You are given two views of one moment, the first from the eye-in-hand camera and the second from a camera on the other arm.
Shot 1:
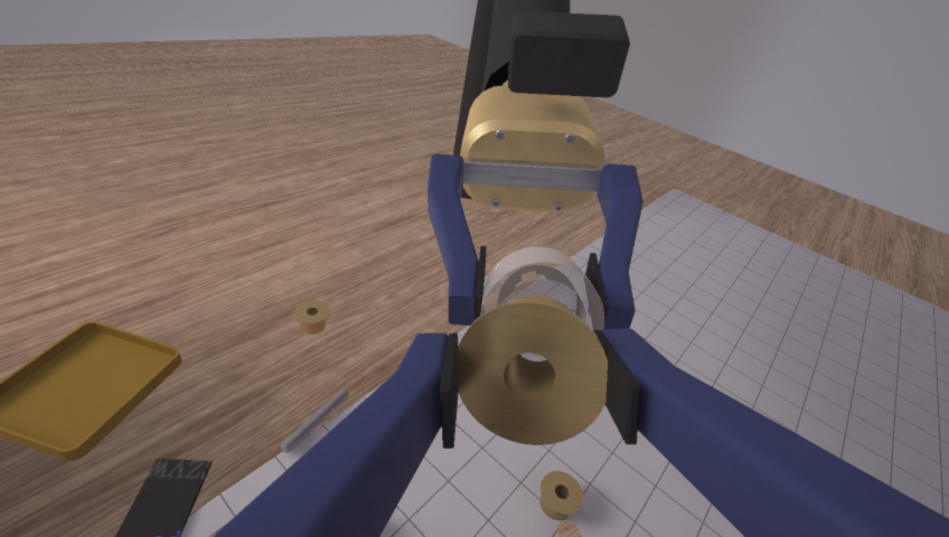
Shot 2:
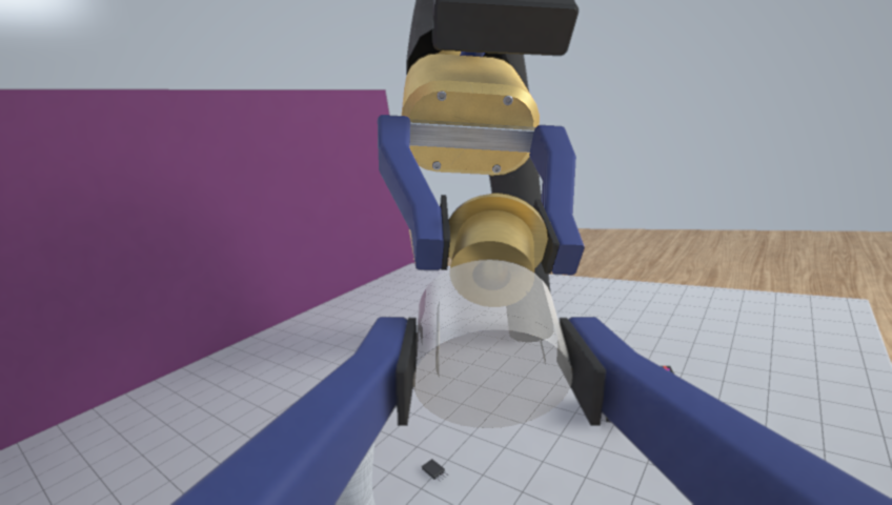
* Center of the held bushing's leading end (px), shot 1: (535, 341)
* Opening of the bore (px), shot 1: (541, 322)
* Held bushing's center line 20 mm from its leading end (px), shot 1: (529, 374)
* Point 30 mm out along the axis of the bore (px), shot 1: (552, 364)
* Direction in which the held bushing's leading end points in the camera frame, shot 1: [0.20, -0.25, 0.95]
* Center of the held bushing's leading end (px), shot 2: (491, 275)
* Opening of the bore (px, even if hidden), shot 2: (485, 312)
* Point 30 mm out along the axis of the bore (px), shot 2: (478, 250)
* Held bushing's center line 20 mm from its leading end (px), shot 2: (494, 241)
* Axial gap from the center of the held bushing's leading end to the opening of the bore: 16.3 mm
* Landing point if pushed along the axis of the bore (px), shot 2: (496, 312)
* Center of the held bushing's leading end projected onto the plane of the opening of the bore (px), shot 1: (531, 321)
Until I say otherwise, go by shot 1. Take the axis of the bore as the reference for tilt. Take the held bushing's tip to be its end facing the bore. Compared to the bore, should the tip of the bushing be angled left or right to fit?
Left.
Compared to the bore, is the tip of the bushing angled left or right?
Right.
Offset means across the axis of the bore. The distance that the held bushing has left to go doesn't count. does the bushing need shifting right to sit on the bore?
yes
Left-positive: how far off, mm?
3.0 mm
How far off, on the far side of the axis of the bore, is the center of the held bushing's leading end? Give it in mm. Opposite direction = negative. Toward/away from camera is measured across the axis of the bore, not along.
-1.1
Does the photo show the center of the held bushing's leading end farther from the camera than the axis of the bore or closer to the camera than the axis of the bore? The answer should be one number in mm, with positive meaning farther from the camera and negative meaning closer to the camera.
-1.1
